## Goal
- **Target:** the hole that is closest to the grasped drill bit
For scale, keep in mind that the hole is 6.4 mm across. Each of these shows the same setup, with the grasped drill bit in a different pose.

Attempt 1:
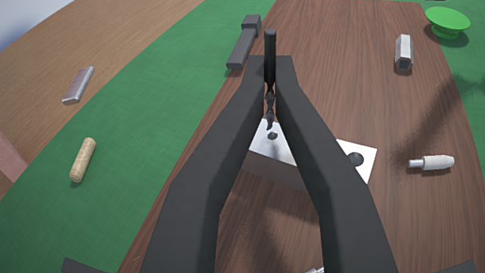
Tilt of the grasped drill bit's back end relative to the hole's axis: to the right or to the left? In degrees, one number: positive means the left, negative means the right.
-7

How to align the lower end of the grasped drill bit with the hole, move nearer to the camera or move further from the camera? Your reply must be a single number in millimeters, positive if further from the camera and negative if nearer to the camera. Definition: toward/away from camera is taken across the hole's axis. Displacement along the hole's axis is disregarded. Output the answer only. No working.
-2.2

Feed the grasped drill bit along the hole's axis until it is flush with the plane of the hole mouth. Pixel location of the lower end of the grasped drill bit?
[270, 133]

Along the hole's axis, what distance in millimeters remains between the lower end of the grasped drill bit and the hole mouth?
5.5 mm

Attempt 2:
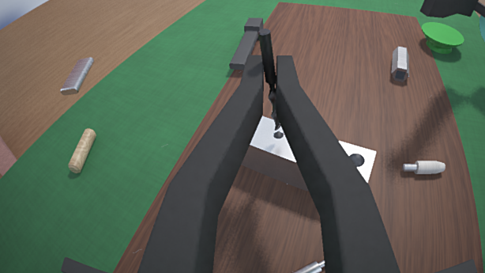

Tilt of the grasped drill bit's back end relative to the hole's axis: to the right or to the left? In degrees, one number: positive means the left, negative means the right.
4

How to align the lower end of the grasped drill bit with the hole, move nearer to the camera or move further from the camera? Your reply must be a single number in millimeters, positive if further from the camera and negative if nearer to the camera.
3.9

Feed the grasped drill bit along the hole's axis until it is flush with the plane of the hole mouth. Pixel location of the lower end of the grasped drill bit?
[278, 139]

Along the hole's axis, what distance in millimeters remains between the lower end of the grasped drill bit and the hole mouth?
11.6 mm

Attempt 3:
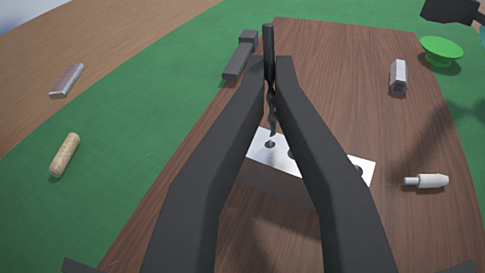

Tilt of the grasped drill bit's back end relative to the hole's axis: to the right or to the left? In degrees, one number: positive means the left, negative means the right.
2

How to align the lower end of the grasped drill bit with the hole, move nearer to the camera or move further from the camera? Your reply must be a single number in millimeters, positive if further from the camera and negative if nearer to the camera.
-0.7

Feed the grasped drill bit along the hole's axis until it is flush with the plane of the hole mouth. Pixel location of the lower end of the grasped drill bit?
[272, 143]

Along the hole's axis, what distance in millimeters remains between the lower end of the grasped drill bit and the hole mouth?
7.5 mm

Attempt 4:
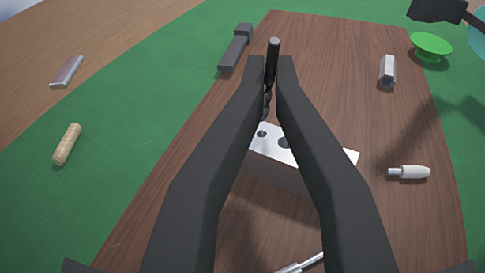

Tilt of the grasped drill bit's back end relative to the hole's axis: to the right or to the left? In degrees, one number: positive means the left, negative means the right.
-4

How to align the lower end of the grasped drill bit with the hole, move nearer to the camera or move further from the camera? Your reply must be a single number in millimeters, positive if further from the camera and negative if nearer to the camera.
-2.9

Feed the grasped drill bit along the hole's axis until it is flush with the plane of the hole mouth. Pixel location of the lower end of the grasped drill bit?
[263, 130]

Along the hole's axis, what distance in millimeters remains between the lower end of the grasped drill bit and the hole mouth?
10.3 mm

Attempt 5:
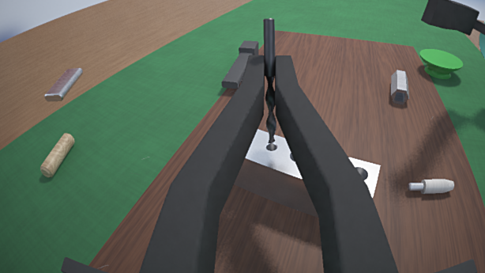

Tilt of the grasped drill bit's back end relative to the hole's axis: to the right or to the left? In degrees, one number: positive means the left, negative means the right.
2

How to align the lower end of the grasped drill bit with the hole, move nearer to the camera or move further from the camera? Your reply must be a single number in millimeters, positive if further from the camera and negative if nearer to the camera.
5.8

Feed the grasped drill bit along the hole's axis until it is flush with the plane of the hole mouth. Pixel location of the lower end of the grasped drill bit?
[271, 153]

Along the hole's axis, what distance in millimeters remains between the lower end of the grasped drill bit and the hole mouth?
9.3 mm

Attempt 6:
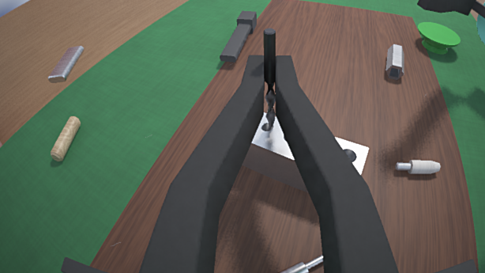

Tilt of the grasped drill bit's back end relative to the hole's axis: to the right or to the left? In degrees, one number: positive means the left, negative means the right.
1

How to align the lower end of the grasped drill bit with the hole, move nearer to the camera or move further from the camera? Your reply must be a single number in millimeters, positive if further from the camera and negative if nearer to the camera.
2.2

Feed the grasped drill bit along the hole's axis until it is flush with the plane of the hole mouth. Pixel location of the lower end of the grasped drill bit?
[270, 129]

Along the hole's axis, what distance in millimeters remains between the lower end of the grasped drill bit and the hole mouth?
1.6 mm

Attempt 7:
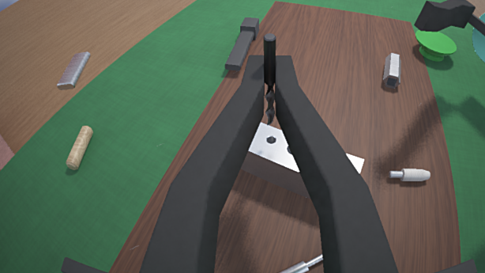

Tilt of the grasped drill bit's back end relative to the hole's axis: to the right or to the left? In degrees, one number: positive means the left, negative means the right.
0

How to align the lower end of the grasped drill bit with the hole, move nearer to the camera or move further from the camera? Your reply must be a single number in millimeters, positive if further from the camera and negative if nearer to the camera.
0.9

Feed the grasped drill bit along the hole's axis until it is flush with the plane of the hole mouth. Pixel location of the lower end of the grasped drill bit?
[269, 140]

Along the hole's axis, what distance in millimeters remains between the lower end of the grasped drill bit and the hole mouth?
19.2 mm

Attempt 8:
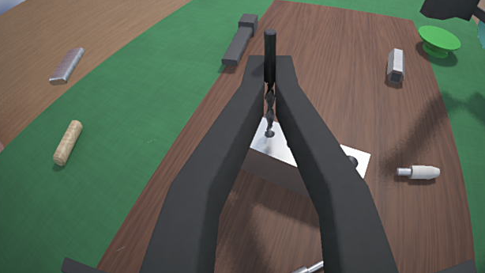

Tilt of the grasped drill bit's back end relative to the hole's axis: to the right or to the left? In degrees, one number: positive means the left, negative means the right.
0

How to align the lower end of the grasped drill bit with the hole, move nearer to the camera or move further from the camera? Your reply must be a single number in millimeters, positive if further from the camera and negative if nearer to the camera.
0.0

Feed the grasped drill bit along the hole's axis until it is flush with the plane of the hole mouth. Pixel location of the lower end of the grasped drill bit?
[269, 133]

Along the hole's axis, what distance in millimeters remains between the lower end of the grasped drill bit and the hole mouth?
5.7 mm
